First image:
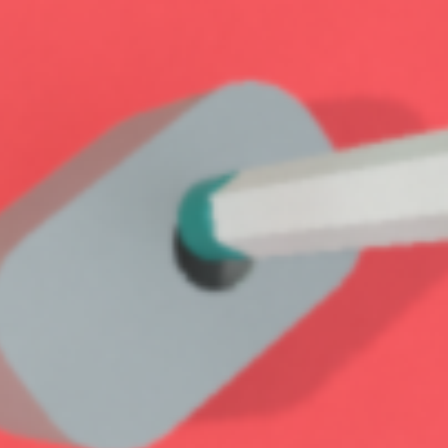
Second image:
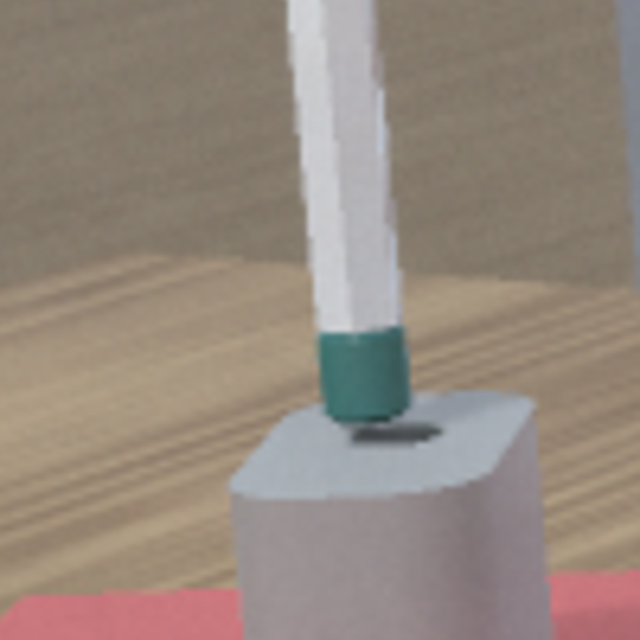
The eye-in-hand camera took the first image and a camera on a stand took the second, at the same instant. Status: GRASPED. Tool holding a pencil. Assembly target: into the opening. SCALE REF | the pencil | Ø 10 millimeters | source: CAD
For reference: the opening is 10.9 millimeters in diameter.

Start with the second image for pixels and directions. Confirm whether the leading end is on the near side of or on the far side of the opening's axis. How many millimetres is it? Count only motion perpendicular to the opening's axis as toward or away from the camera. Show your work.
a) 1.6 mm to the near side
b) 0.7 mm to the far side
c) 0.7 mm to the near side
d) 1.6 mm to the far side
The second image: leading end at x=368, y=416, opening at x=396, y=434
The first image: leading end at x=213, y=219, opening at x=215, y=246
Let g be the gap along the axis, d the offset away from the second image's camera, and s the offset to the right in the second image
s ≈ -2.9 mm
In the second image it looks 2.2 mm out along the axis: 0.98 g + 0.21 d = 2.2
In the first image it looks -3.2 mm across the axis (down is positive): -0.67 d + 0.74 s = -3.2
Solving: g = 1.9 mm, d = 1.6 mm
Answer: d
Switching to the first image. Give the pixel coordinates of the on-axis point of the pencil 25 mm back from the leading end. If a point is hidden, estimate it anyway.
x=302, y=206
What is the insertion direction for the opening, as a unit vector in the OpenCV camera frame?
[-0.46, -0.01, 0.89]
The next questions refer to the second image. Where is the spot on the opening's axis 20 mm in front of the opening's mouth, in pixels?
x=380, y=256
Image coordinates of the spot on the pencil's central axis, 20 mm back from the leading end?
x=352, y=238
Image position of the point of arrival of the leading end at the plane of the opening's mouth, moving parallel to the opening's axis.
x=370, y=433
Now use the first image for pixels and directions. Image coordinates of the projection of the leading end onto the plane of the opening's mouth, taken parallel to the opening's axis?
x=207, y=220
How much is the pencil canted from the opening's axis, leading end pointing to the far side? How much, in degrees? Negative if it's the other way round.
0
